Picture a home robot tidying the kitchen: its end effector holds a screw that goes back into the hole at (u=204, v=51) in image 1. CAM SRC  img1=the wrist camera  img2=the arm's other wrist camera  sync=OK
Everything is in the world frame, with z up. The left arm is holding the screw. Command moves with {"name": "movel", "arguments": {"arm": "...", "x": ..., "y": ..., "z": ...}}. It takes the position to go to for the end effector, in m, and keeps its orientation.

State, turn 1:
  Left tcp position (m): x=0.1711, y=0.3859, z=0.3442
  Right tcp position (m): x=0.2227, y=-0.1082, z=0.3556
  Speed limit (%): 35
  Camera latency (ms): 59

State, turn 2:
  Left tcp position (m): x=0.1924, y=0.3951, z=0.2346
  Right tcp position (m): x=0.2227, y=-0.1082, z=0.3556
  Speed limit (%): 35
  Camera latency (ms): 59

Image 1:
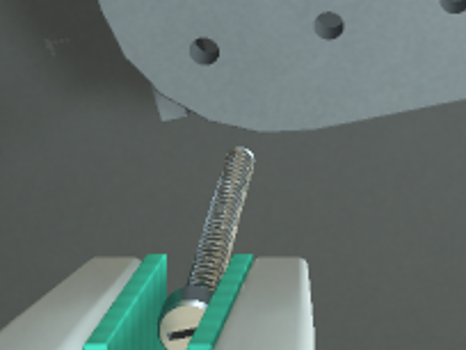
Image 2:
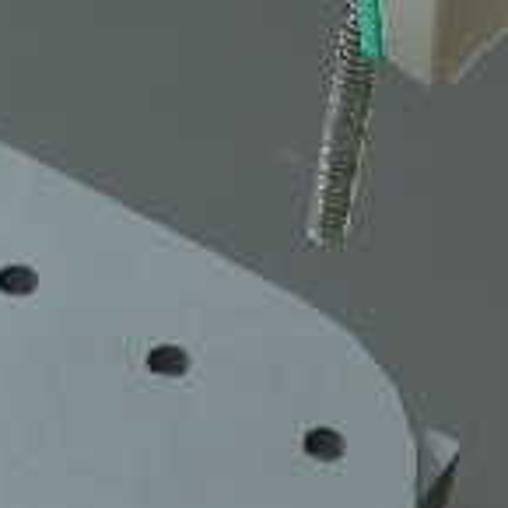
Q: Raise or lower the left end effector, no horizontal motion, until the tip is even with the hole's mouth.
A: {"name": "movel", "arguments": {"arm": "left", "x": 0.1924, "y": 0.3951, "z": 0.2186}}
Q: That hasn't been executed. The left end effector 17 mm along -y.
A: {"name": "movel", "arguments": {"arm": "left", "x": 0.1924, "y": 0.3781, "z": 0.2346}}
